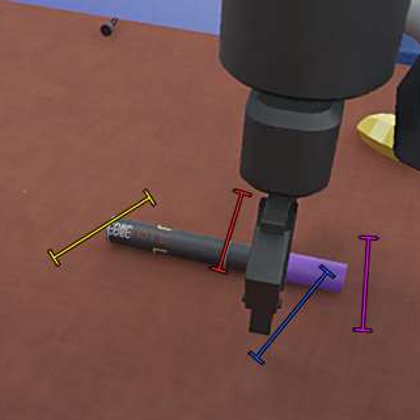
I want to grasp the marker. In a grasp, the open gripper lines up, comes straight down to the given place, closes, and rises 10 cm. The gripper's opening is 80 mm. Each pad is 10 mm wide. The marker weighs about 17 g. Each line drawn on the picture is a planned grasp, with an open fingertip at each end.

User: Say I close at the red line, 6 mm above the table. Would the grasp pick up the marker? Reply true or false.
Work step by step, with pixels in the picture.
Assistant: Open fingertips: (218, 270) and (242, 192)
Way in: clear.
The fingers overlap it by 10 mm from their tips.
Width at the pads: 15 mm
Once gripped, the pads press on it head-on.
Weight: about 17 g
Center of mass: (223, 253), 0 mm horizontally from the middle of where it's gripped
The pads can hold that.
Answer: true
